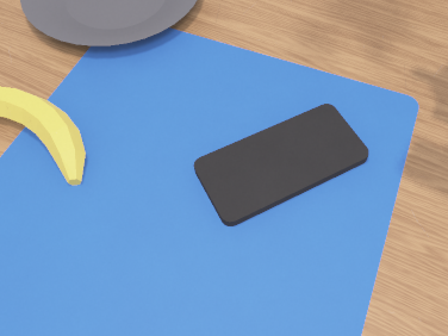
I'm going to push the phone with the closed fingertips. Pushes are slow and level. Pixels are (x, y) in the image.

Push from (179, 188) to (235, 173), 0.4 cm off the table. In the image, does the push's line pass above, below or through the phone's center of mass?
Through it

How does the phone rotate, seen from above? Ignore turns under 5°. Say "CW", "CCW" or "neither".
neither
